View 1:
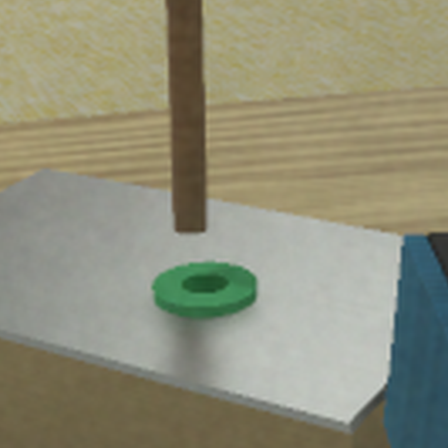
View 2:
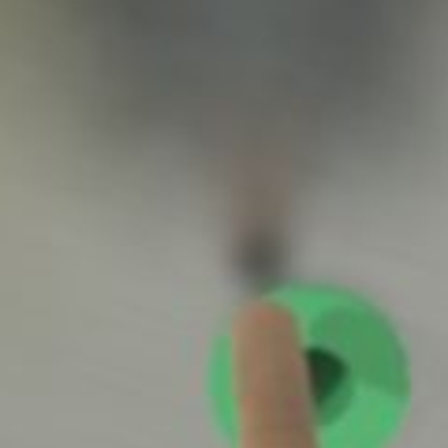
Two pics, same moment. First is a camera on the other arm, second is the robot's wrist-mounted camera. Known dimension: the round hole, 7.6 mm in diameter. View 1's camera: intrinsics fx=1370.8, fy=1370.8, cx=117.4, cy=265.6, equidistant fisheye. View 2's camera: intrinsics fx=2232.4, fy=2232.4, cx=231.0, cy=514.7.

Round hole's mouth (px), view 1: [205, 283]
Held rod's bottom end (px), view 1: [190, 227]
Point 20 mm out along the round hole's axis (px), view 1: [200, 167]
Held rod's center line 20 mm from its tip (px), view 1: [187, 113]
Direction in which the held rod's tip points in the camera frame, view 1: [0.04, 0.91, 0.42]
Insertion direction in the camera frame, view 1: [0.06, 0.91, 0.41]
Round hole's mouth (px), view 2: [309, 388]
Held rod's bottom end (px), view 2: [265, 331]
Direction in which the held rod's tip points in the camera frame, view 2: [-0.03, -0.44, 0.90]
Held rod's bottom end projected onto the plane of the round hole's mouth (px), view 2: [263, 304]
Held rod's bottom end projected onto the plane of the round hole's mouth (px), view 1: [191, 262]
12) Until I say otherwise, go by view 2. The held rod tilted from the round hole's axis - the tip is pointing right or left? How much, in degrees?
1° left
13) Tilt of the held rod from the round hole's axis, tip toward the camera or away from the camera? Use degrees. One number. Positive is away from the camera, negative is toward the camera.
0
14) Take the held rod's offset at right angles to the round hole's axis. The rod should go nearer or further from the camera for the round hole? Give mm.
Further, 8.0 mm.
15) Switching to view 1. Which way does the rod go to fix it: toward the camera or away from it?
Toward the camera, 8.4 mm.
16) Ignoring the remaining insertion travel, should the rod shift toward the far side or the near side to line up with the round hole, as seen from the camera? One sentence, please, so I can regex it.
It should shift toward the near side.
